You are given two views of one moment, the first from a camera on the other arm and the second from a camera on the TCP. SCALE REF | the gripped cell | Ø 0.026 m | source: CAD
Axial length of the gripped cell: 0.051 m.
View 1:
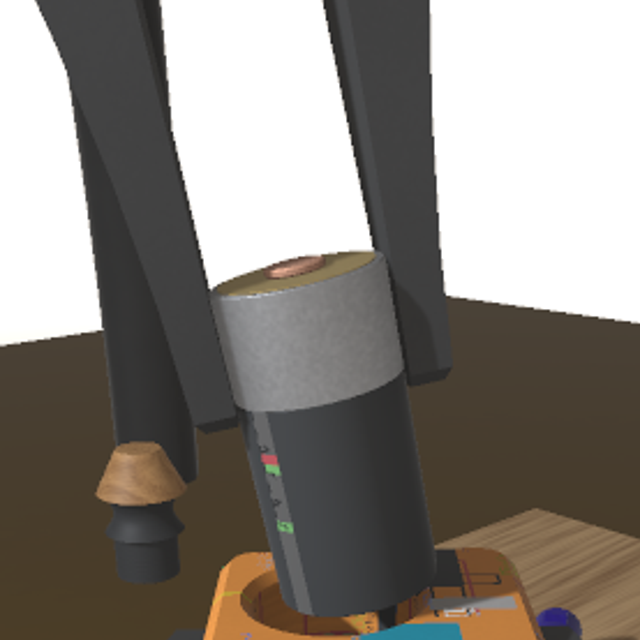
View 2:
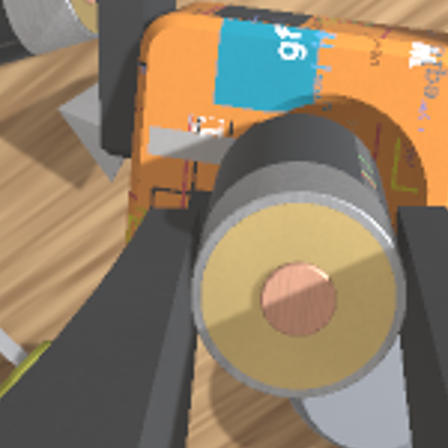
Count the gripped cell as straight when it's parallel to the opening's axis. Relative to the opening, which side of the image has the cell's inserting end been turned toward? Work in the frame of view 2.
Left

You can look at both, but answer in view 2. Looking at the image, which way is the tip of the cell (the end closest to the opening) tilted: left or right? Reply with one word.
left

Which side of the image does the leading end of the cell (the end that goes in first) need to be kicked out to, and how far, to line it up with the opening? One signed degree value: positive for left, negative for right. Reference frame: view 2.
-10°

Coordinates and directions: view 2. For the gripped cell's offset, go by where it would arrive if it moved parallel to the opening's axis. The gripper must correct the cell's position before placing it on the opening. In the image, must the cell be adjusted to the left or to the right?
To the right

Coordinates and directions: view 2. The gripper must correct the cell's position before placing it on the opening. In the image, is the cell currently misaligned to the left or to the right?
To the left

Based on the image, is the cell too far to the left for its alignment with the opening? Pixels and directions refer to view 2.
Yes
